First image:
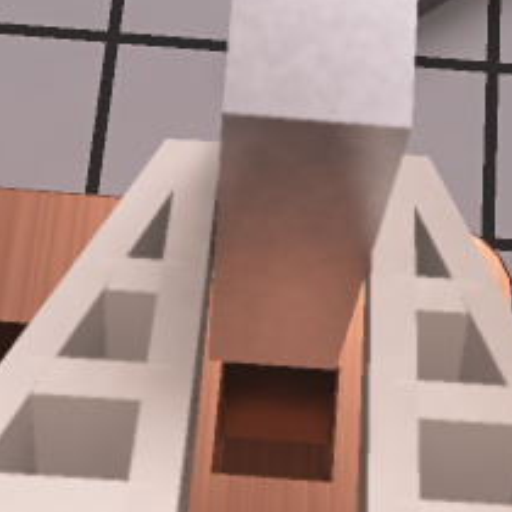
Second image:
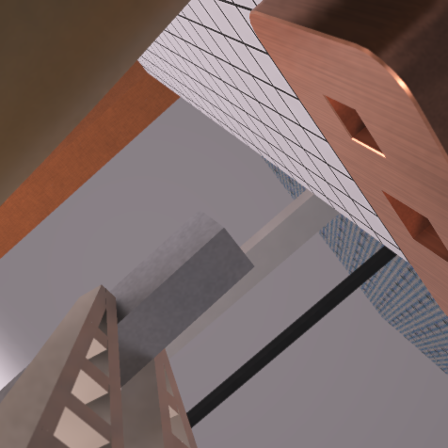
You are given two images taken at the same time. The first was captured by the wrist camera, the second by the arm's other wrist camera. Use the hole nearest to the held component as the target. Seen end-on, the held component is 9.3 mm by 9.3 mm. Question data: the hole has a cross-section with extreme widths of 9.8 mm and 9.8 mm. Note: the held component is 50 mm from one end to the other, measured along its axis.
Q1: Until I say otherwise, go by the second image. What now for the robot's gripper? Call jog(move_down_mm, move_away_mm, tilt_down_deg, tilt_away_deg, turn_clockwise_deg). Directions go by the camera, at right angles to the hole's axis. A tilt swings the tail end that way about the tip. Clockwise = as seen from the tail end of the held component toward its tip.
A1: jog(-0.3, -0.7, -1, 5, 1)

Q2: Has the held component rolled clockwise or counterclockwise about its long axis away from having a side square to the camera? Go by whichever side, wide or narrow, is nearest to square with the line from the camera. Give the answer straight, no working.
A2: Clockwise
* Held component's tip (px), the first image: [276, 302]
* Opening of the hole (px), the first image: [276, 419]
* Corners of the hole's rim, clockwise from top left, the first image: [224, 360], [337, 368], [329, 479], [213, 471]
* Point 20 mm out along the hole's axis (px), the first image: [281, 339]
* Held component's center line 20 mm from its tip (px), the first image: [290, 218]
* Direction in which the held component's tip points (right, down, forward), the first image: [-0.08, 0.39, 0.92]
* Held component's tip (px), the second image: [226, 237]
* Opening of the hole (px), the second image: [353, 125]
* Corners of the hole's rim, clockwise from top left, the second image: [323, 95], [355, 110], [384, 156], [351, 138]
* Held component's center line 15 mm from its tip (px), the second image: [158, 299]
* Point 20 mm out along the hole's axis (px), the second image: [257, 209]
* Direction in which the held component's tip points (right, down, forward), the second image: [0.74, -0.67, 0.00]
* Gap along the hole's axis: 26.6 mm
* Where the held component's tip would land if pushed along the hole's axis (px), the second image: [353, 127]
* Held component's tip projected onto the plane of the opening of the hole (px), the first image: [269, 414]

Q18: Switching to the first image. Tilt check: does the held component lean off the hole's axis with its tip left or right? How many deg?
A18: 2° left

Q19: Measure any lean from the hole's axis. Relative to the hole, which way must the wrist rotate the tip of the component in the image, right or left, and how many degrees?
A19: Right, 2 degrees
